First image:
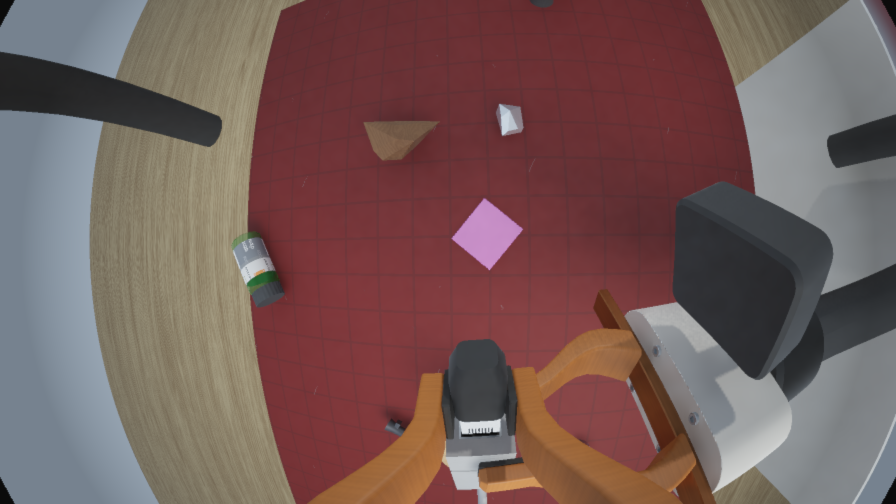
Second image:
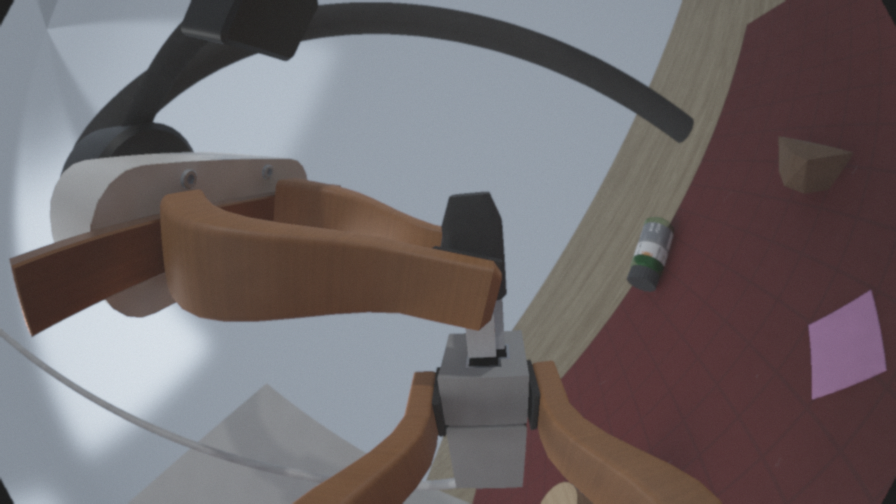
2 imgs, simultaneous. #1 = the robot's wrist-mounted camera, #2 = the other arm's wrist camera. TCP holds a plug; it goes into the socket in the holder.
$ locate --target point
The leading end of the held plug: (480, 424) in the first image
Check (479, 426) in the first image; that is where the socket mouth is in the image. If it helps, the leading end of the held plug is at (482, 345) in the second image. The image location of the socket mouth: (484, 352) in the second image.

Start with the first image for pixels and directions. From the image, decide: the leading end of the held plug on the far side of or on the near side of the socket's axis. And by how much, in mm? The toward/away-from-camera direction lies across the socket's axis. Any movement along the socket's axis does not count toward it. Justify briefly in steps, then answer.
The first image: tip at (480, 424), socket at (479, 426)
The second image: tip at (482, 345), socket at (484, 352)
Let g be the gap along the axis, d the offset away from the first image's camera, and s the offset to the right in the first image
s ≈ 0.2 mm
In the first image it looks 0.8 mm out along the axis: 0.41 g + 0.91 d = 0.8
In the second image it looks 1.9 mm out along the axis: 0.84 g - 0.03 d - 0.54 s = 1.9
Solving: g = 2.4 mm, d = -0.2 mm
Final answer: 0.2 mm to the near side
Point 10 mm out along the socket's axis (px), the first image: (479, 413)
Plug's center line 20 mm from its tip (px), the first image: (478, 393)
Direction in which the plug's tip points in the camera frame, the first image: [0.10, 0.83, 0.55]
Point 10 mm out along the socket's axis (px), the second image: (481, 318)
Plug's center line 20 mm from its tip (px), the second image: (477, 271)
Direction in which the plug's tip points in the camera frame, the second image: [0.11, 0.96, 0.24]
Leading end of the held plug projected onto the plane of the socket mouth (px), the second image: (483, 352)
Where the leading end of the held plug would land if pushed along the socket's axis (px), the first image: (480, 426)
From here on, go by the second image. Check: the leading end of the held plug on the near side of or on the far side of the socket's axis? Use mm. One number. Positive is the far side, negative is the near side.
-0.2
